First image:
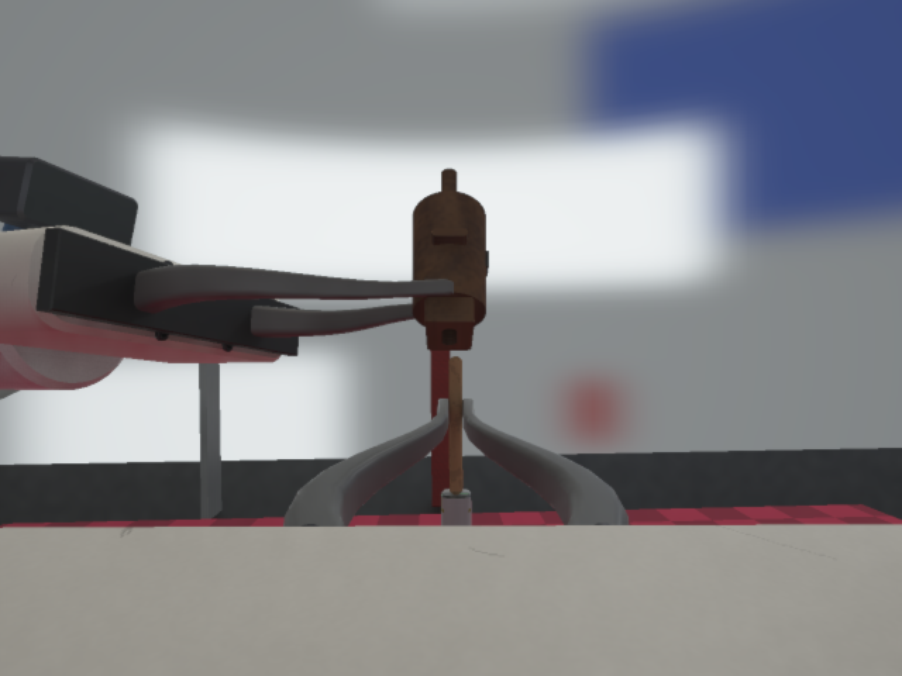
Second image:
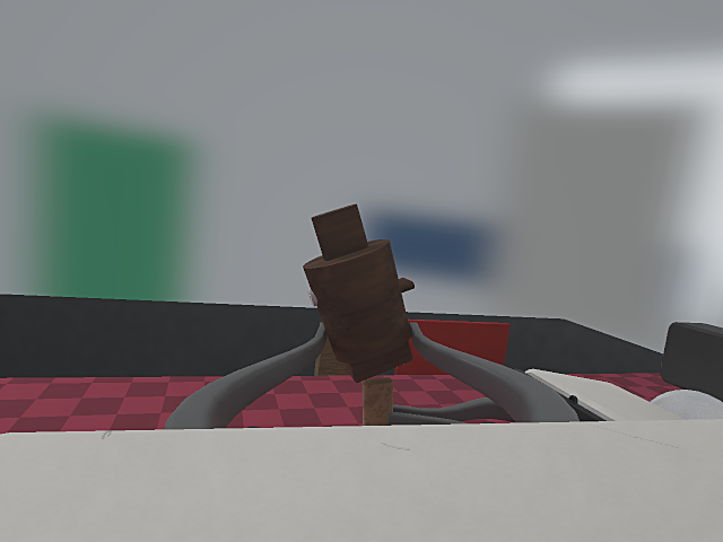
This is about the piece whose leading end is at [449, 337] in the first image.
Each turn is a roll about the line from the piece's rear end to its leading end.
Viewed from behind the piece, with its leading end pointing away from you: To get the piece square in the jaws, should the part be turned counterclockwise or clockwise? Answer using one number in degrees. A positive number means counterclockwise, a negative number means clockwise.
-18
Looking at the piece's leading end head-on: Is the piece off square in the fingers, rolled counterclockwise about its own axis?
no
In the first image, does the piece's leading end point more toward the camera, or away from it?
toward
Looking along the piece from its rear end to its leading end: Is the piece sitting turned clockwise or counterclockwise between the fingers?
counterclockwise
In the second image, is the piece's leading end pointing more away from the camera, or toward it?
away
